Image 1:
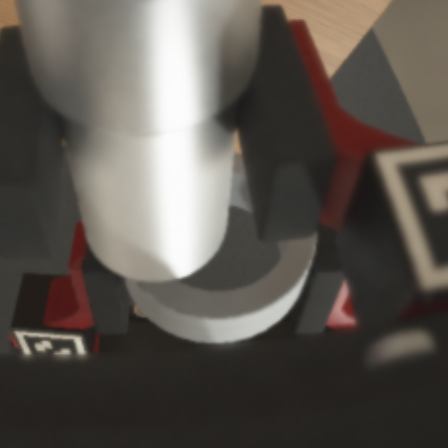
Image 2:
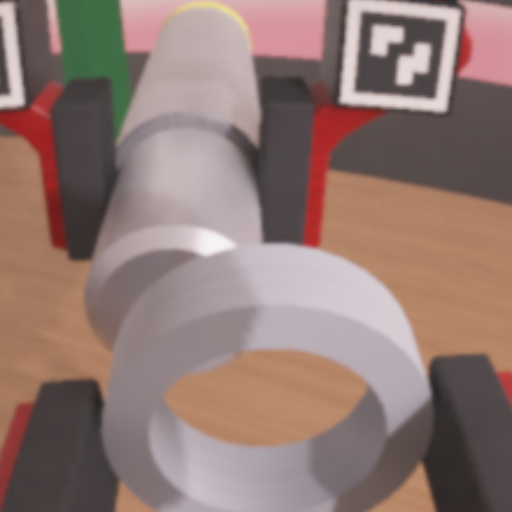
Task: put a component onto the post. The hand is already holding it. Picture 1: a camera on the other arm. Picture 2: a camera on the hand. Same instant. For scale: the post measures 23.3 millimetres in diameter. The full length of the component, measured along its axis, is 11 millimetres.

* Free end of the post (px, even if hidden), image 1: [156, 225]
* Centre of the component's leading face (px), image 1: [217, 227]
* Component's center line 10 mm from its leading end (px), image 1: [215, 254]
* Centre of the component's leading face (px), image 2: [264, 373]
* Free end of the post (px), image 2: [174, 315]
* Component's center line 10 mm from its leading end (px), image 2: [268, 433]
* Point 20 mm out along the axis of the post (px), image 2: [163, 428]
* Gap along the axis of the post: 7.1 mm
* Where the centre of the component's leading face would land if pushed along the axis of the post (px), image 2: [262, 337]
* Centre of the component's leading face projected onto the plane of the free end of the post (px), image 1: [219, 204]

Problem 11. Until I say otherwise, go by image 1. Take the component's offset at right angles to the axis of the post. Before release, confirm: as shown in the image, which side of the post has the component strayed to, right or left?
Right

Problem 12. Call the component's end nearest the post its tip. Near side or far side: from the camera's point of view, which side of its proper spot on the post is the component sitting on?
Far side

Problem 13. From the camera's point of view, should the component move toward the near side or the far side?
Toward the near side.

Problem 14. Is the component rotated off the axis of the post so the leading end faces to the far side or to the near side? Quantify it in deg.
1° to the near side
